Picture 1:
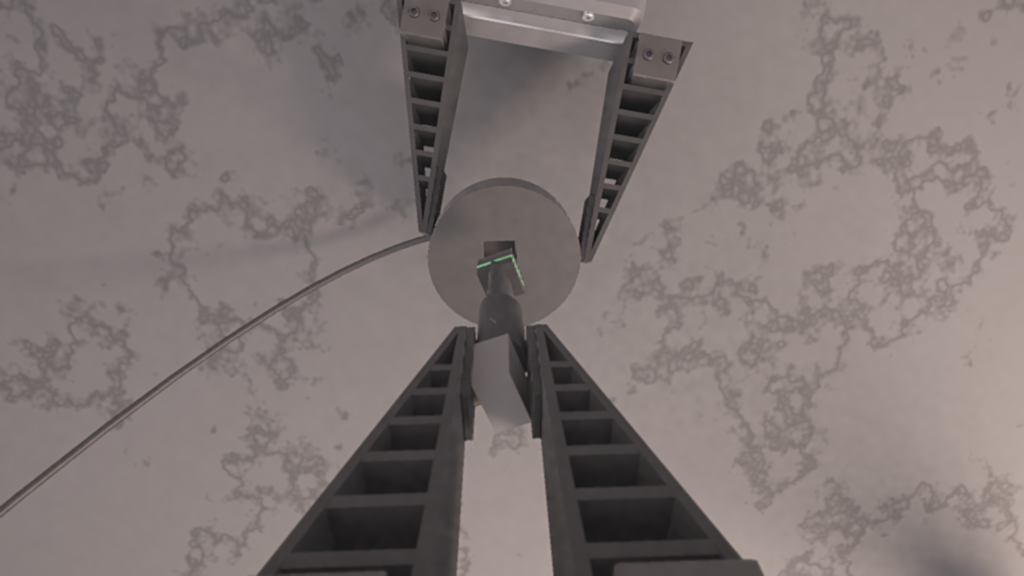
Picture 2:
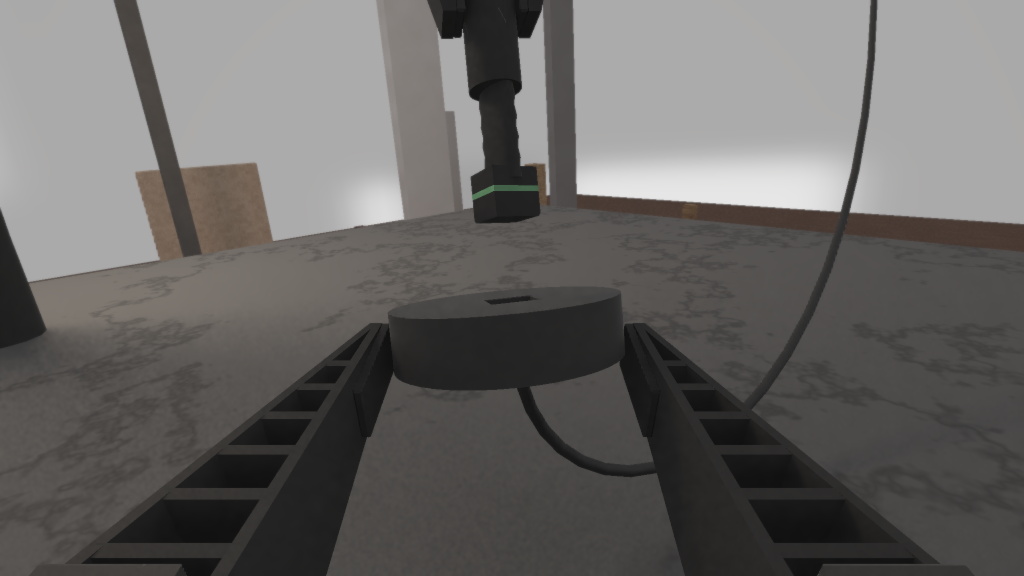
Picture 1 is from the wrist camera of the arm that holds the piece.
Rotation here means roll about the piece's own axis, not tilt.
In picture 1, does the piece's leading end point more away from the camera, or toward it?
Away

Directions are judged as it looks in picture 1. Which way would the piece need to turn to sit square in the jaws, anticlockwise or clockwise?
Clockwise
